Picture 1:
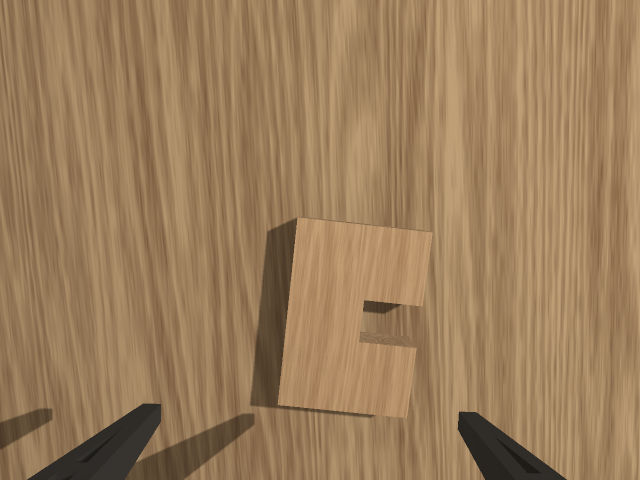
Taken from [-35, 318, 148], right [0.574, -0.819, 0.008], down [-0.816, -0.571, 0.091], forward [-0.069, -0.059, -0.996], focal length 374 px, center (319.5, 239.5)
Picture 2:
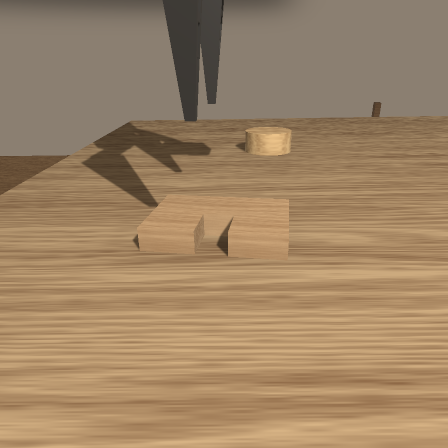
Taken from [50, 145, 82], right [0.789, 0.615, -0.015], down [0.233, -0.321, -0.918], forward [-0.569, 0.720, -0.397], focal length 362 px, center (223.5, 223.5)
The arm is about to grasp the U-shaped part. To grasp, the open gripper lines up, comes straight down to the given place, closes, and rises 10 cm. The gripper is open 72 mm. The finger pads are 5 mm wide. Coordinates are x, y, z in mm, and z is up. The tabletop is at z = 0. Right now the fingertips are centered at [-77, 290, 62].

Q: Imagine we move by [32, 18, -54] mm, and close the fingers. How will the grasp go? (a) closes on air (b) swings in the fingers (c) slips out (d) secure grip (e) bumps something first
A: e

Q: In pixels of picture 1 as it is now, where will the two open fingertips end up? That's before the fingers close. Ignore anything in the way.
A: [226, 240] and [417, 246]

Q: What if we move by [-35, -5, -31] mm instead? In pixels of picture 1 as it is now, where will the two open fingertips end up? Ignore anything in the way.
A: [153, 453] and [371, 459]

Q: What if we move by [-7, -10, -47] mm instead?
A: [225, 372] and [420, 377]

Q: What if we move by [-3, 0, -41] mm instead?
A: [205, 353] and [410, 359]

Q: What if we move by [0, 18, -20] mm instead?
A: [137, 341] and [383, 347]
